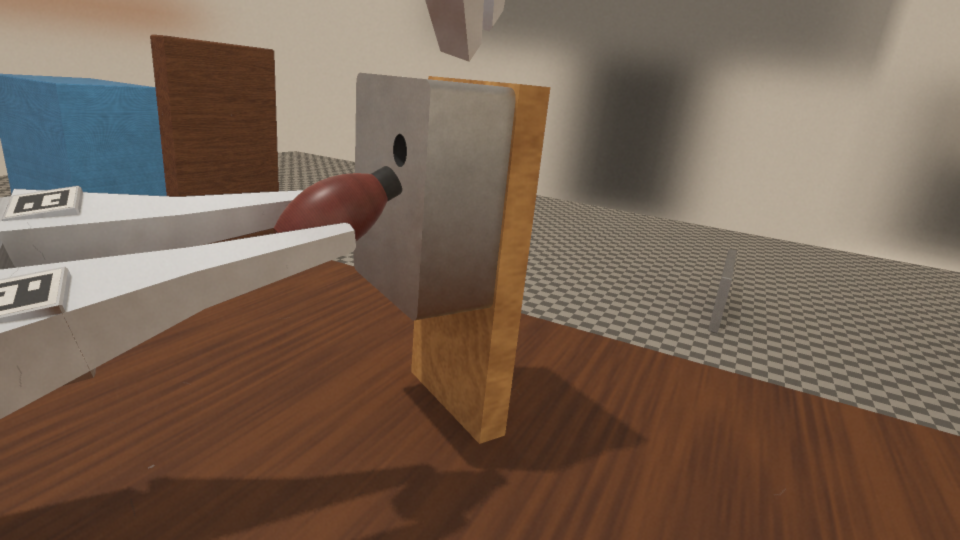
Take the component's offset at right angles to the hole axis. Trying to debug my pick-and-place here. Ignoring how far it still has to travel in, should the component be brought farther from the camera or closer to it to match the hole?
Farther
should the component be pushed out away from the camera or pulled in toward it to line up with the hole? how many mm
pushed out away from the camera, 16.8 mm
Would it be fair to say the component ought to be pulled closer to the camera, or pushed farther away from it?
pushed
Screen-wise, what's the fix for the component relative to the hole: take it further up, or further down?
Take it further up on the screen.
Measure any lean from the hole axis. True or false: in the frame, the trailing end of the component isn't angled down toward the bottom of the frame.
False
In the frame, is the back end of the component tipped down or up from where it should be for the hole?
down
